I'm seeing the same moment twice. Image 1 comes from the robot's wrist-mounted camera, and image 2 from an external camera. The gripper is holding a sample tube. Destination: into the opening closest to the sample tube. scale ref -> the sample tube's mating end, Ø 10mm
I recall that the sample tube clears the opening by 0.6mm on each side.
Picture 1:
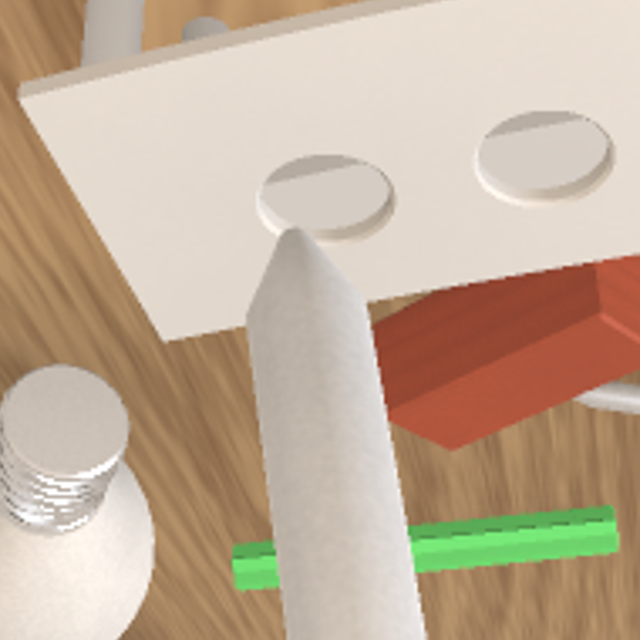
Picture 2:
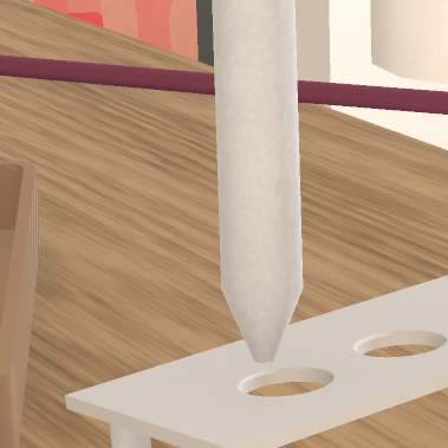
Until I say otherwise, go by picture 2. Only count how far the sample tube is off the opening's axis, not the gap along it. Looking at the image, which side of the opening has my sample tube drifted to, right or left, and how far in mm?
Left, 2.3 mm
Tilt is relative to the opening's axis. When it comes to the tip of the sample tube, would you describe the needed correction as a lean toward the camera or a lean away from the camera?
Away
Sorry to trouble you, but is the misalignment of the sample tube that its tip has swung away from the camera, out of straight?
No
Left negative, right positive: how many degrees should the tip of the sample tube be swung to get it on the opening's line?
5°
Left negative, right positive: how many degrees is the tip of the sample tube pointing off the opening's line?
-5°
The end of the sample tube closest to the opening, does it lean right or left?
It leans left.
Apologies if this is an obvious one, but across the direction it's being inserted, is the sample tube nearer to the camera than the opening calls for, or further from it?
nearer
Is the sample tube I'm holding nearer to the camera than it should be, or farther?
It's nearer than it should be.
